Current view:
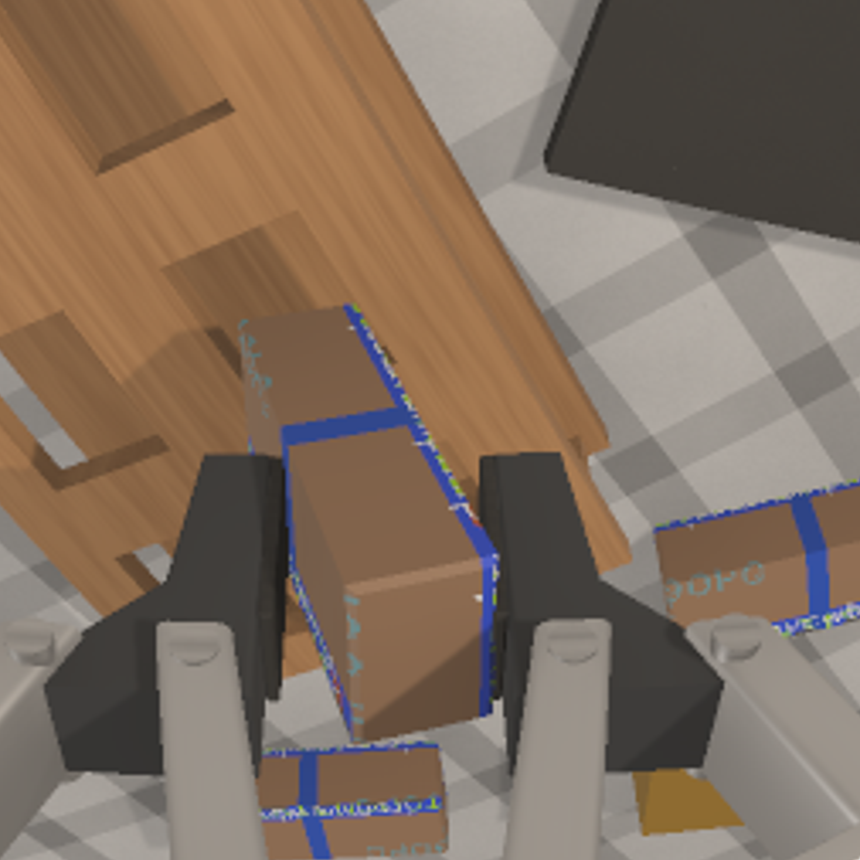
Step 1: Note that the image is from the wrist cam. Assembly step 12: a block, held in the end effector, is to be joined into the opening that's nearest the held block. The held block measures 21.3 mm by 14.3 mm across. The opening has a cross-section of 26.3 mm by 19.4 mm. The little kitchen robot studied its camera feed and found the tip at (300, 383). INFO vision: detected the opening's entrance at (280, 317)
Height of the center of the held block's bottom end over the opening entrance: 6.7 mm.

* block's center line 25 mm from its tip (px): (352, 500)
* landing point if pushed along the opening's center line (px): (302, 350)
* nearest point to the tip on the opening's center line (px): (277, 350)
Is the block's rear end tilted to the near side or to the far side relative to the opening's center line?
near side
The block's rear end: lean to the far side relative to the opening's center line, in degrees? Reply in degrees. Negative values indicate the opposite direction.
-9
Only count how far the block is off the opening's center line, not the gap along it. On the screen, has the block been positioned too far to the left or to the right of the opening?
It has been positioned too far to the right.
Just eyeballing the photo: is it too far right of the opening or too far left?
It's too far right.
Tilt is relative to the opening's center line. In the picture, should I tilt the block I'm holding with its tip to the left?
No
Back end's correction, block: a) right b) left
b
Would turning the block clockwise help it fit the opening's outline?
No.
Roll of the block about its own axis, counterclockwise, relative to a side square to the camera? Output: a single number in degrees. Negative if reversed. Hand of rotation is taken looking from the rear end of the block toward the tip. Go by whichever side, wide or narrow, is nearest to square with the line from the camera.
-17
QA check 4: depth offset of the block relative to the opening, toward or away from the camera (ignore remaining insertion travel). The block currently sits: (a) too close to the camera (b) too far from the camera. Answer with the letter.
b
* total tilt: 17°
